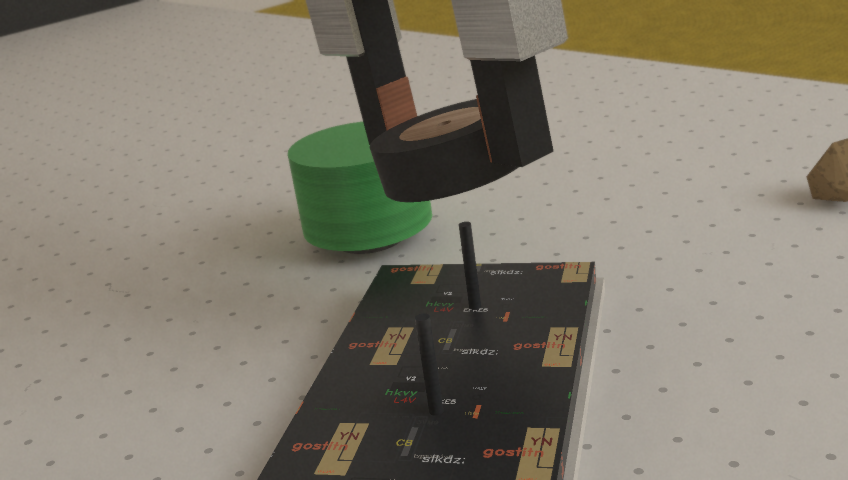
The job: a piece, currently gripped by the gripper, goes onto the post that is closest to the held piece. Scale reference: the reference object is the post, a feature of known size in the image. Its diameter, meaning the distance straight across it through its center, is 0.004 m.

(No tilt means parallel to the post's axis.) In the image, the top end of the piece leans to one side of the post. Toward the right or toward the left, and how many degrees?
Toward the left, 10°
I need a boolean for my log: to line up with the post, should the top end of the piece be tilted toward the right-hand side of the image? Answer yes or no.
yes
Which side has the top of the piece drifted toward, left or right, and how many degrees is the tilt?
Left, 10°
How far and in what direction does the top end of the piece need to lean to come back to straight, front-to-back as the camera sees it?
5° toward the camera
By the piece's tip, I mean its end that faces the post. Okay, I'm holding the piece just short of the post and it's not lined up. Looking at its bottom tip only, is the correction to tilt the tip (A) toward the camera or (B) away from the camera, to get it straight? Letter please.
B
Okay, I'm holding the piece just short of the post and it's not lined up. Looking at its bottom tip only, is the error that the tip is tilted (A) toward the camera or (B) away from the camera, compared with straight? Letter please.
A
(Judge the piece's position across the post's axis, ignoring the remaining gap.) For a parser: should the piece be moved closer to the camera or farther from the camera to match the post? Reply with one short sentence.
It should be moved closer to the camera.
